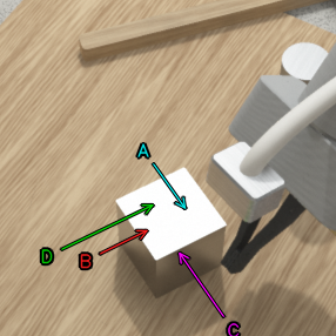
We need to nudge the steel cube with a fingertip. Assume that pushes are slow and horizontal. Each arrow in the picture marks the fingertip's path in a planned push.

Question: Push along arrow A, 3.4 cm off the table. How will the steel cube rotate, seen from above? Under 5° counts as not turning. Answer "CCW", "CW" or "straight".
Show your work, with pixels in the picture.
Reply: The push goes from (153, 163) to (184, 207).
In the picture, it goes mostly down.
The center of mass is at (170, 233).
The push's line passes right of the center of mass.
Pushing down, right of the center of mass, turns it clockwise.
Answer: CW
